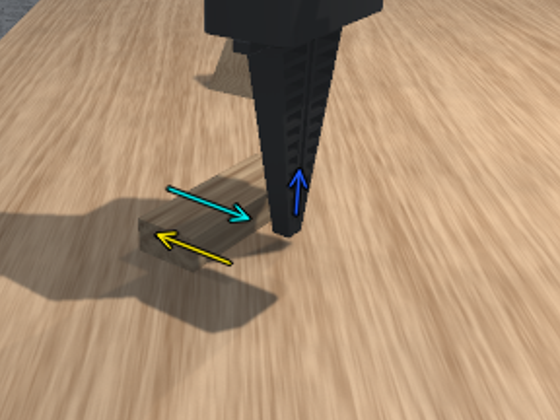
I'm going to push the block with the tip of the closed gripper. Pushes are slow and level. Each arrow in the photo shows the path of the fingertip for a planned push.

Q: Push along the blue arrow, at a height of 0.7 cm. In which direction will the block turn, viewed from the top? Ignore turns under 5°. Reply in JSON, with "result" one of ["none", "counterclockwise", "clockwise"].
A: {"result": "counterclockwise"}
